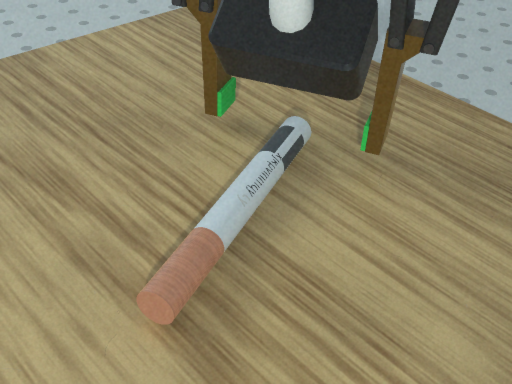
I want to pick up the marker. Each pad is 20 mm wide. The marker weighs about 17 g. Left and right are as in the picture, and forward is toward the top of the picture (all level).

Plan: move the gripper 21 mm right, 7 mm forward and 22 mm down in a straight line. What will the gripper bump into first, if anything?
The table
